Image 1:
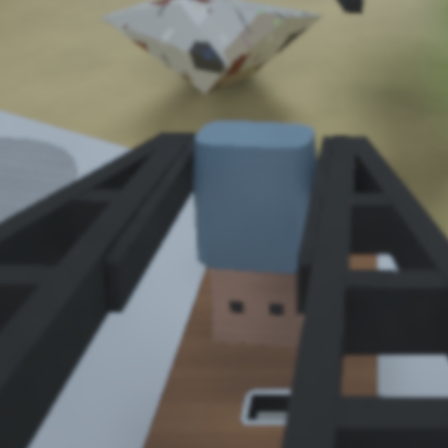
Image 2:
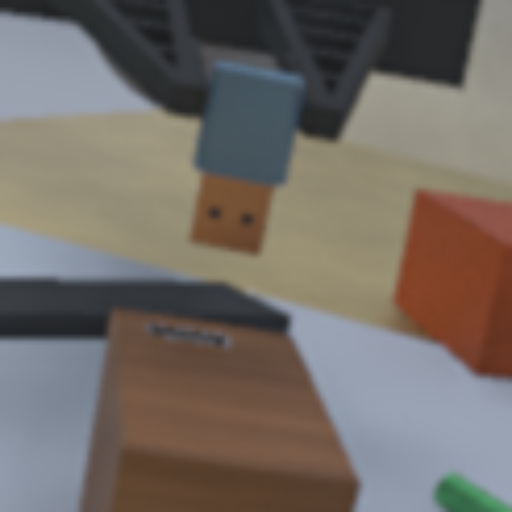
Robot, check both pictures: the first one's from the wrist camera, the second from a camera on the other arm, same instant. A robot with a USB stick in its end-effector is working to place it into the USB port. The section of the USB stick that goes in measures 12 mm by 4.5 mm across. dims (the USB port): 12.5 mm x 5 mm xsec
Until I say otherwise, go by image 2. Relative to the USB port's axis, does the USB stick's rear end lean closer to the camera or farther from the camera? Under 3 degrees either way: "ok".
ok
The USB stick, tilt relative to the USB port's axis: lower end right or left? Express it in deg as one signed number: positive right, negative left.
-1.2
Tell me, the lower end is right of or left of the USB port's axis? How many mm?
right, 3.2 mm
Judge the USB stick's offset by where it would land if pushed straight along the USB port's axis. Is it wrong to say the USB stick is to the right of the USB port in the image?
No
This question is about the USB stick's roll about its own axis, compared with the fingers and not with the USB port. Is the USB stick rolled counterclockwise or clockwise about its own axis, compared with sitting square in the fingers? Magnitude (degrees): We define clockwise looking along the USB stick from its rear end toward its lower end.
clockwise, 6.4 degrees
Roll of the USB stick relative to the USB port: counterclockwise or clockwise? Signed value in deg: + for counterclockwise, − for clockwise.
-6.4
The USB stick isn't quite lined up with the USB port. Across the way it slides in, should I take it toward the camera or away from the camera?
toward
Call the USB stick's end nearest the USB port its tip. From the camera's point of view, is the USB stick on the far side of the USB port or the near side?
The far side
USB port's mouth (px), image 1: [292, 407]
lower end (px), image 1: [262, 334]
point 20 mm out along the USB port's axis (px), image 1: [291, 287]
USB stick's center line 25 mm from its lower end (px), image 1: [256, 164]
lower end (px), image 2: [224, 246]
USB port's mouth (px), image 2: [188, 334]
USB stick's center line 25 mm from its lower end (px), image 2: [254, 97]
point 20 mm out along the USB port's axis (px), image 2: [209, 215]
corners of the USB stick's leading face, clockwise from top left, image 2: [189, 236], [260, 250], [260, 257], [187, 242]
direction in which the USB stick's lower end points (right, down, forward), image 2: [-0.16, 0.93, 0.32]
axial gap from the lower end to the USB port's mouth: 14.8 mm
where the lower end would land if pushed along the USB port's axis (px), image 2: [208, 333]
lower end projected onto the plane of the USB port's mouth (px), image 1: [263, 423]
